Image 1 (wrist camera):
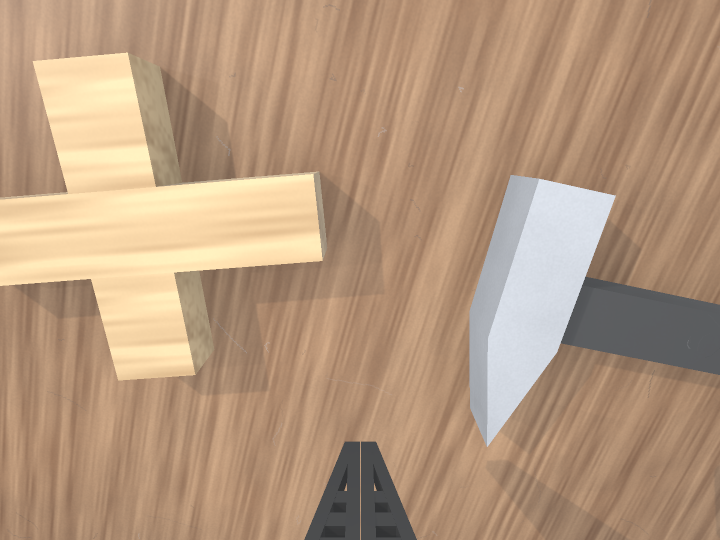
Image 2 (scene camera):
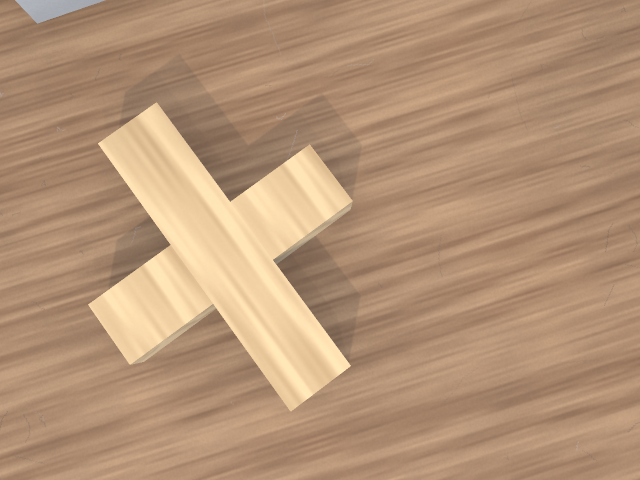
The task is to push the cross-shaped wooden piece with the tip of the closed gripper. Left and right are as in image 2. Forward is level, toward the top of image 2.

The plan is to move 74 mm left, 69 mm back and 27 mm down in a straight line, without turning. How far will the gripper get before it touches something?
All the way
